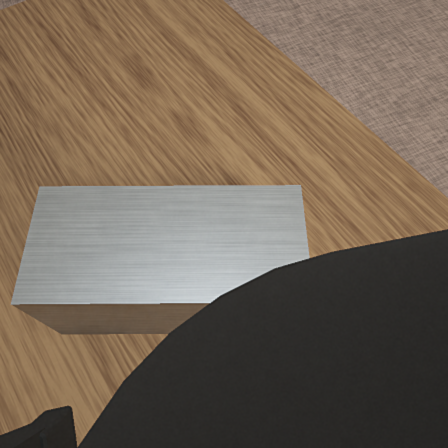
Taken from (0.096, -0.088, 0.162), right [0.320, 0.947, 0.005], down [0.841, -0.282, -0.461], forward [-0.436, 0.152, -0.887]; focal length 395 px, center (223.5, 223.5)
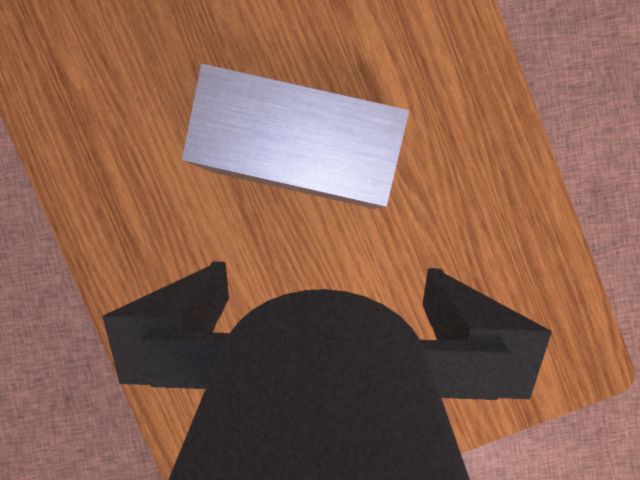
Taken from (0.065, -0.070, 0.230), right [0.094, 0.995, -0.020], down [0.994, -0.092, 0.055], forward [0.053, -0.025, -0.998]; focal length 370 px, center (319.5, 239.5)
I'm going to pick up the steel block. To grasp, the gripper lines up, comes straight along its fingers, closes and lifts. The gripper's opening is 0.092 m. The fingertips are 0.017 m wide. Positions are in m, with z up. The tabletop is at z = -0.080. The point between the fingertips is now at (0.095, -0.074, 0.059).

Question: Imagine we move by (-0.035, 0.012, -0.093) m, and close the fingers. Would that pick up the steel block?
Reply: No.

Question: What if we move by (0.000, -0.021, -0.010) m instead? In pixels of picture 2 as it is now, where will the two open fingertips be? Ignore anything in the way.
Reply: (192, 281) and (377, 287)

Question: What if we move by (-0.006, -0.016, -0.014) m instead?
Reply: (202, 267) and (384, 273)
